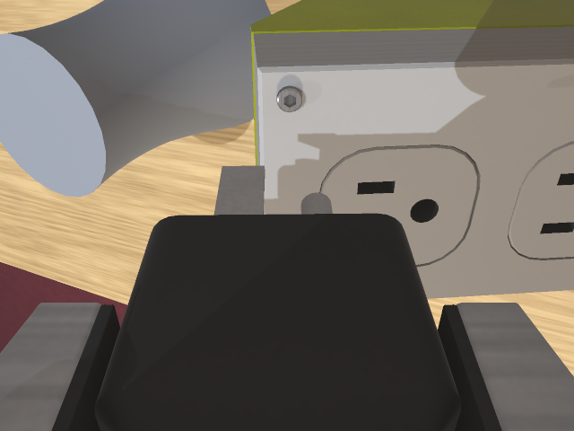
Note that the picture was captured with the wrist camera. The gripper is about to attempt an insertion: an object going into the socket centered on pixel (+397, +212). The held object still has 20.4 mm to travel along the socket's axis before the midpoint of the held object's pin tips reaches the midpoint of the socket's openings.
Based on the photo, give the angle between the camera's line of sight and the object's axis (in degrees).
34°

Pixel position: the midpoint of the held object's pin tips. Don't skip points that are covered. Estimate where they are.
[278, 203]

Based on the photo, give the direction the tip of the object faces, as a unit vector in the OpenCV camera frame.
[-0.02, -0.57, 0.82]

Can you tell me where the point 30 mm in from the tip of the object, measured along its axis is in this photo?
[279, 355]

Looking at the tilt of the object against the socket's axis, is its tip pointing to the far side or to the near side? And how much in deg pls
Far side, 1°

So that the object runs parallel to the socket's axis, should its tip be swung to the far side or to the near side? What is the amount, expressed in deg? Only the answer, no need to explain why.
Near side, 1°

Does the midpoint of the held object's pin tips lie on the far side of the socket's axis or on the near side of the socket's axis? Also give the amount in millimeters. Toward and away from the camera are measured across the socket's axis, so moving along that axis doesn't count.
Near side, 24.6 mm

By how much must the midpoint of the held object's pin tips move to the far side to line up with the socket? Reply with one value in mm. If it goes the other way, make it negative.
24.6

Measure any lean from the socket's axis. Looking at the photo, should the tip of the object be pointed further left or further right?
It should be pointed further left.

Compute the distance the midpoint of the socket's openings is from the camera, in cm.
11.4 cm

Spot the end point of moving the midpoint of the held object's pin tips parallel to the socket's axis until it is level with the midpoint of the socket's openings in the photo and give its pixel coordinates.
[270, 143]

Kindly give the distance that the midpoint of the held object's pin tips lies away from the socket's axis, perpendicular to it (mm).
31.5 mm
